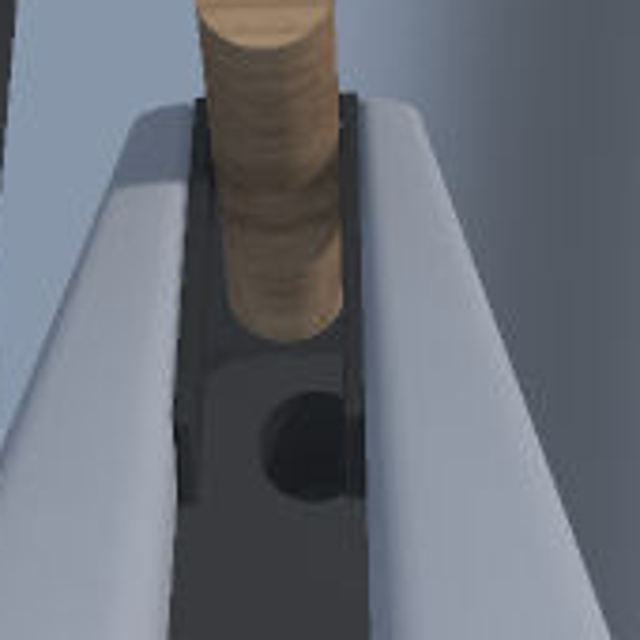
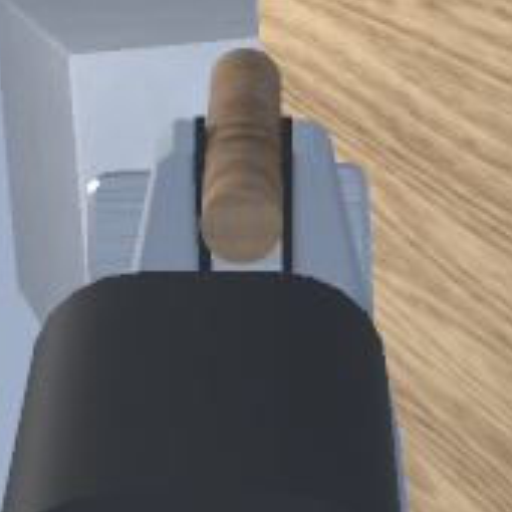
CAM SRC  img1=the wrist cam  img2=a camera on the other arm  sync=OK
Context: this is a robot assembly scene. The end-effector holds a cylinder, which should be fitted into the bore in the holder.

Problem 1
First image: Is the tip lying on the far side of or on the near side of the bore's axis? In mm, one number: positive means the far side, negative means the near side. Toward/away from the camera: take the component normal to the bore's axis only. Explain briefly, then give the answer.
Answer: Tip at (287, 286), bore at (315, 445)
Gap along the axis ≈ 28.1 mm
Pushed straight in, it lands at (301, 468)
Its miss has a component of 21.4 px to the near side
Scale that way ≈ 14.28 px/mm
Offset = 21.4 / 14.28 = 1.5 mm
So: -1.5
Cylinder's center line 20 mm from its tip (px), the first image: (274, 125)
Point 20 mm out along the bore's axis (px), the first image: (306, 319)
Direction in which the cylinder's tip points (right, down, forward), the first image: [-0.01, 0.62, 0.79]
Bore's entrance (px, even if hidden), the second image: (224, 364)
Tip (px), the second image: (241, 226)
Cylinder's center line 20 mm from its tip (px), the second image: (244, 137)
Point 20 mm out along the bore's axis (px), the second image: (228, 250)
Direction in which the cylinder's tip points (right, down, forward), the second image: [0.03, 0.42, -0.91]
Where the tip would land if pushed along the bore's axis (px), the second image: (237, 383)
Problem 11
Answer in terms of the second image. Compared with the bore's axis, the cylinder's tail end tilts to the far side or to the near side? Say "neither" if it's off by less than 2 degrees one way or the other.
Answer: neither
